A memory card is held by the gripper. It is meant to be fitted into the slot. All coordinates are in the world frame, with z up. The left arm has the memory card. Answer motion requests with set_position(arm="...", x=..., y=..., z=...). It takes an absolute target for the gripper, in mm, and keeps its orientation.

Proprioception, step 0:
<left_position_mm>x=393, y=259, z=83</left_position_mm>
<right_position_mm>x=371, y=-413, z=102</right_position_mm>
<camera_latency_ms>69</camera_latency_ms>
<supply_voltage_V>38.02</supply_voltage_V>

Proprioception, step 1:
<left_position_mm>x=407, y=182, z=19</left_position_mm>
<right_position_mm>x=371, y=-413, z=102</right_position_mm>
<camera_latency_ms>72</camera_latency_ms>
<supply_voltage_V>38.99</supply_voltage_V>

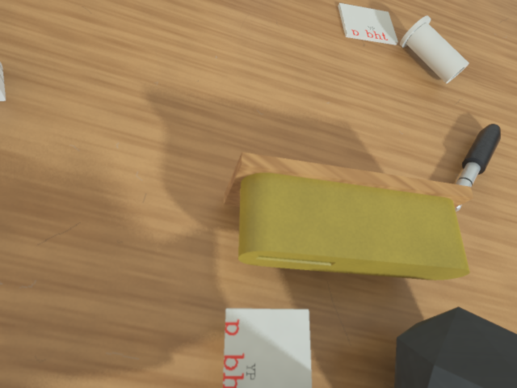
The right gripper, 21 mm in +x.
set_position(arm="right", x=392, y=-413, z=102)
